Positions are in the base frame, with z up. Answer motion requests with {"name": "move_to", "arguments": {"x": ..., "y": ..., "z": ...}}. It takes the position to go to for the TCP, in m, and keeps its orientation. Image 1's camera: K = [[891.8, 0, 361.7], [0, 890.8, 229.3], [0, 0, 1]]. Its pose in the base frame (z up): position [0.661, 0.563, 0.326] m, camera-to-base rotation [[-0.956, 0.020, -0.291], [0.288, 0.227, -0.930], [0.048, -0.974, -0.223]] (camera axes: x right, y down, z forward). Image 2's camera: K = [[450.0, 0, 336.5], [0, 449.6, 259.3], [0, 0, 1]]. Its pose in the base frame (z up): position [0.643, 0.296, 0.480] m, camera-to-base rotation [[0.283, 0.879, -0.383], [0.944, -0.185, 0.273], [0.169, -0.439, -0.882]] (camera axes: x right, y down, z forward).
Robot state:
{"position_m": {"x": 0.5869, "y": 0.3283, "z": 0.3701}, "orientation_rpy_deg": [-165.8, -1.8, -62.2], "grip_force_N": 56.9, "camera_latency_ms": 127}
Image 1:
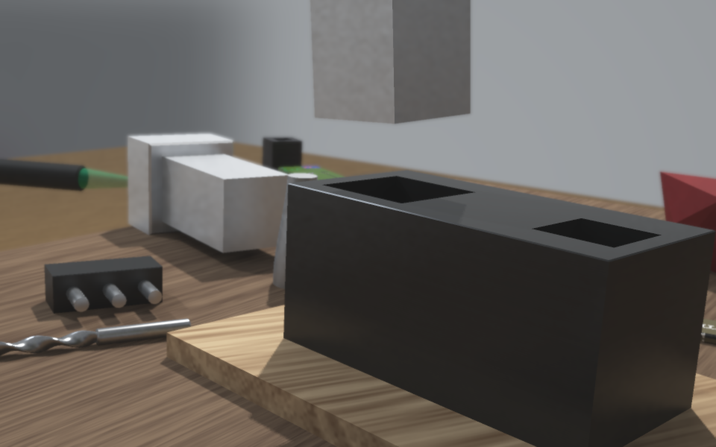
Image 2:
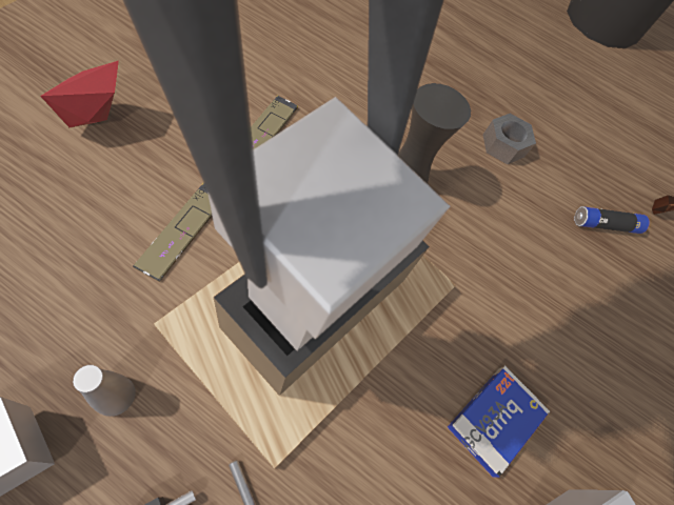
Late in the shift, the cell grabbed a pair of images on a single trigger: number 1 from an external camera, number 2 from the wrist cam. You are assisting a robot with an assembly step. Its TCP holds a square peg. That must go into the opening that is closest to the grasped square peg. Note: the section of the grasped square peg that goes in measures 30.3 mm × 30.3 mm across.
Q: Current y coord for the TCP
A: 0.3283 m
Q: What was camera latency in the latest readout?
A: 127 ms
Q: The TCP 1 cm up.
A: {"name": "move_to", "arguments": {"x": 0.5869, "y": 0.3283, "z": 0.3801}}
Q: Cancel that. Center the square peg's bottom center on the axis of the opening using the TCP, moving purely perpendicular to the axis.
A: {"name": "move_to", "arguments": {"x": 0.5832, "y": 0.3265, "z": 0.3701}}
